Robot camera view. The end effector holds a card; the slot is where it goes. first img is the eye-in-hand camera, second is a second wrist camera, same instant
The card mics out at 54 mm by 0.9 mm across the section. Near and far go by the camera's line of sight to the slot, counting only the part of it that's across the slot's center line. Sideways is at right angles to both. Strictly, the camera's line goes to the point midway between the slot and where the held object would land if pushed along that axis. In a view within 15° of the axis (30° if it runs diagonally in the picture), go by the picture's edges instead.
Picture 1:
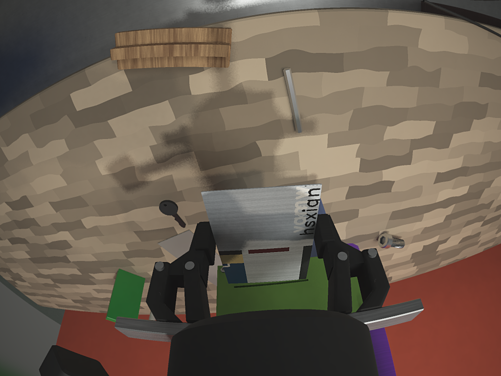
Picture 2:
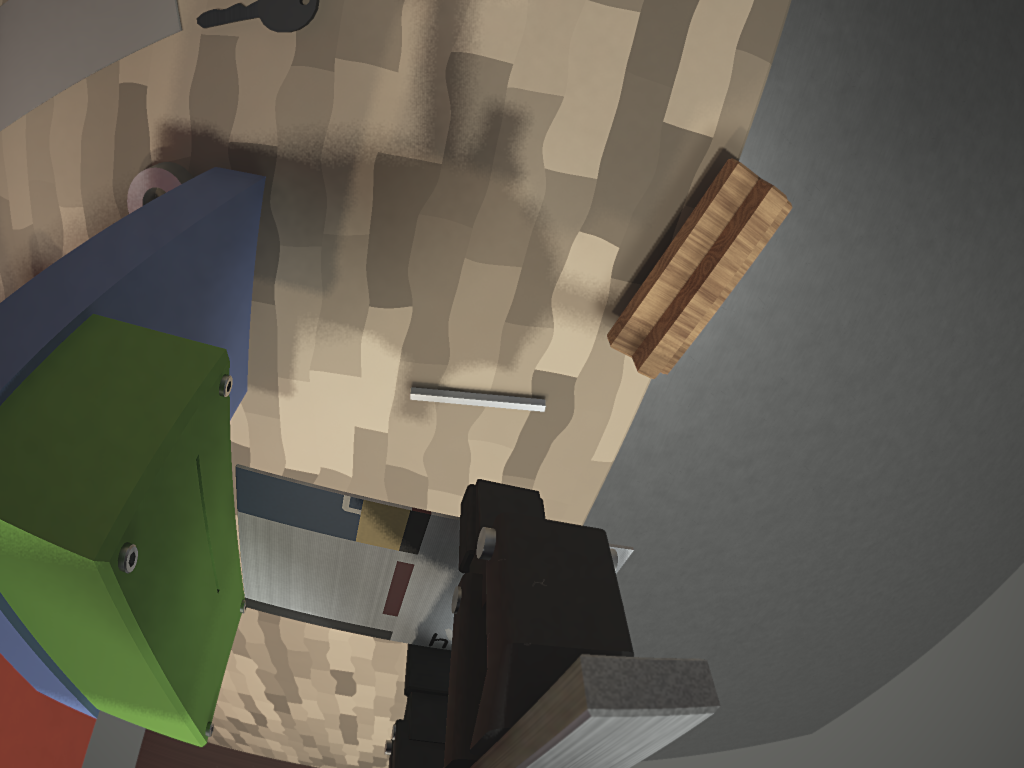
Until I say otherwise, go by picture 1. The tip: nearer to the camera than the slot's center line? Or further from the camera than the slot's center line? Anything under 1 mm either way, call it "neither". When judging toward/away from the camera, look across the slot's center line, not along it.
nearer

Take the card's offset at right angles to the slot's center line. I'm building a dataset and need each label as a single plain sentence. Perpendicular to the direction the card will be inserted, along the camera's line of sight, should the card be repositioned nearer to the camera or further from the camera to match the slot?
It should be repositioned further from the camera.

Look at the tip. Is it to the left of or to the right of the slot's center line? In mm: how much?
left, 2.8 mm

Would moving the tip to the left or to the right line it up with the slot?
right

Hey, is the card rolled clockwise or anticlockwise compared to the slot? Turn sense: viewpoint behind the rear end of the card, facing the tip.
clockwise

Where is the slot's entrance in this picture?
[271, 284]

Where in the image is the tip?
[267, 281]

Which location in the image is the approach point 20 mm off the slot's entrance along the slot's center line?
[270, 270]

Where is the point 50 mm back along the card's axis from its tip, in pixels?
[264, 238]

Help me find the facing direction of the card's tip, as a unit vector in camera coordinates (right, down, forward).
[0.08, 0.74, 0.67]

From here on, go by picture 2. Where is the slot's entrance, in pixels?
[208, 535]

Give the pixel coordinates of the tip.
[240, 547]

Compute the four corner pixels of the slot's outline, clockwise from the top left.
[199, 456], [219, 588], [217, 592], [196, 461]

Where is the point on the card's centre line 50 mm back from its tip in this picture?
[446, 594]

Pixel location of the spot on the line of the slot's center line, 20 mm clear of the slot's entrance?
[284, 556]

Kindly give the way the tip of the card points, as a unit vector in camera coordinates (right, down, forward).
[-0.95, -0.24, -0.22]

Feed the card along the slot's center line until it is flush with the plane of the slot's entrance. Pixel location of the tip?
[203, 536]

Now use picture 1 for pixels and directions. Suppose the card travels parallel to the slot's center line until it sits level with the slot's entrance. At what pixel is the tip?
[267, 287]

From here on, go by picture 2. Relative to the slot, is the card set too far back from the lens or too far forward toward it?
Too far forward toward the lens, 3.8 mm.

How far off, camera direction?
3.8 mm too close to the camera.
